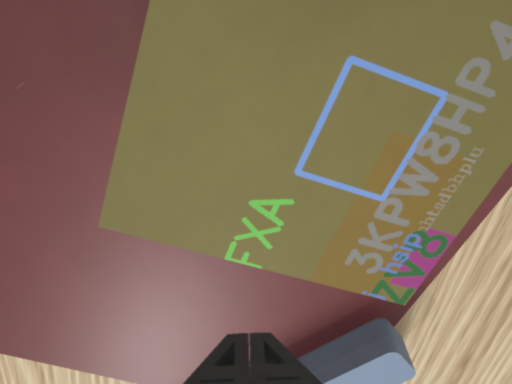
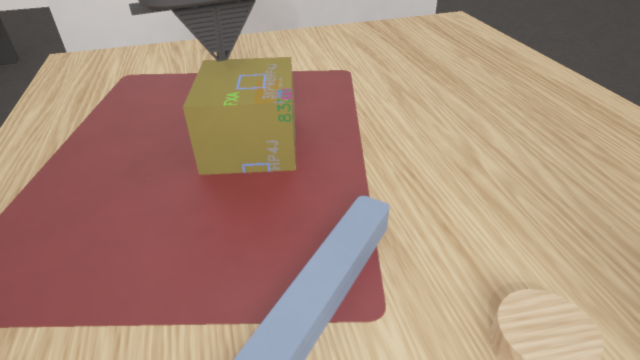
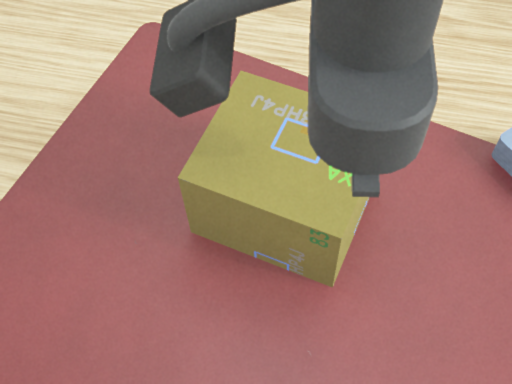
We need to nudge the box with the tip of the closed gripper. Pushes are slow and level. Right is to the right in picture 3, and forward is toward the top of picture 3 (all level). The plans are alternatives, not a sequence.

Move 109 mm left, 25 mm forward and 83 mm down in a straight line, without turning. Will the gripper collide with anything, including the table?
Yes.

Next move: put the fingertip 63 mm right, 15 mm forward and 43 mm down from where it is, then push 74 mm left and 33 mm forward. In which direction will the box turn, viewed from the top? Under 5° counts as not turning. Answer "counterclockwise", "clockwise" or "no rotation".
counterclockwise

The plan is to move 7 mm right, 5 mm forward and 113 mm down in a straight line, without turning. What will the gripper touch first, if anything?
The box

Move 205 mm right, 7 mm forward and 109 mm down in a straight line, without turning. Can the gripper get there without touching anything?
No
